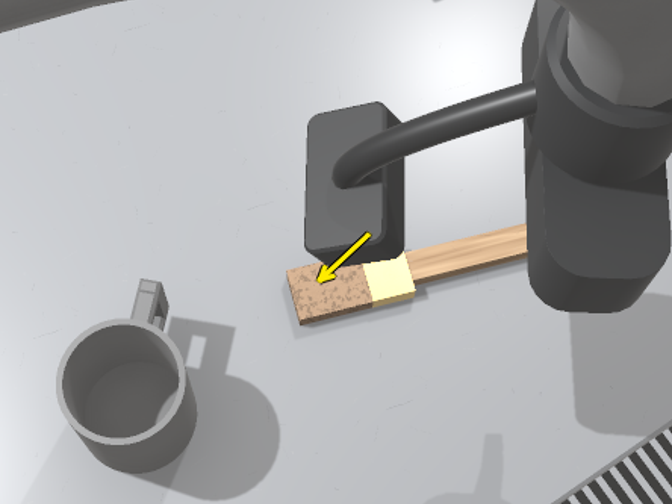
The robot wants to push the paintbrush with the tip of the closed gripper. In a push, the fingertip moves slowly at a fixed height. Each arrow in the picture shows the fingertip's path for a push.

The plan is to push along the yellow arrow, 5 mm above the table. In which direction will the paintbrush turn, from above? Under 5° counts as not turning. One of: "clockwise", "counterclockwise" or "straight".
counterclockwise
